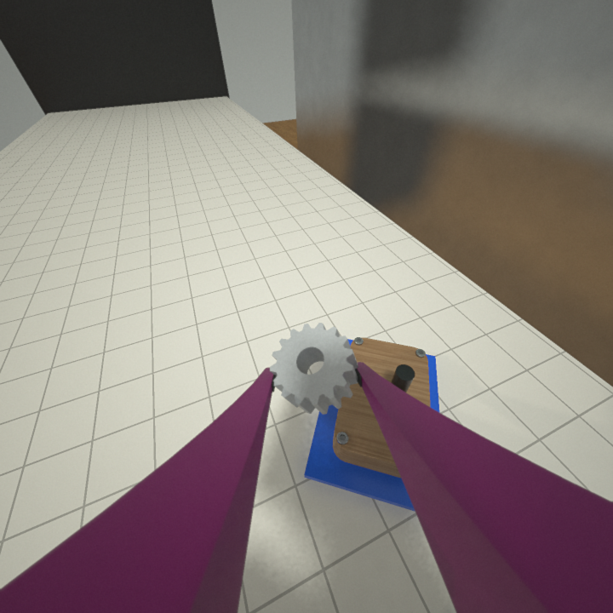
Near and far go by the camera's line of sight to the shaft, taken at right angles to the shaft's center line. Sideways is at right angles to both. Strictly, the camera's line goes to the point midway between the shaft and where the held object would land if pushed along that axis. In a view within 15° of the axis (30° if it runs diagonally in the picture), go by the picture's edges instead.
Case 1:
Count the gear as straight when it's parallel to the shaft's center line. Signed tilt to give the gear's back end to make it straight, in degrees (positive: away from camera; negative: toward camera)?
+15°
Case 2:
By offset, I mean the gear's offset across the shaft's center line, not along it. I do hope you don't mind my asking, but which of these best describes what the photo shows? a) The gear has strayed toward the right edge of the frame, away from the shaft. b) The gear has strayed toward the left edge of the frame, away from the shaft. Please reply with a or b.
b
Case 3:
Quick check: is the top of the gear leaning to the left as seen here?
Yes.
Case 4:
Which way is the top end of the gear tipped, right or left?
It's tipped left.
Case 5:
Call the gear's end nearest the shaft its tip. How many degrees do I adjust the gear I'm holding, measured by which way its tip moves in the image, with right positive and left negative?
-11°
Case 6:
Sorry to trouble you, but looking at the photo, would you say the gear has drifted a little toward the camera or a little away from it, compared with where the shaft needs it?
toward
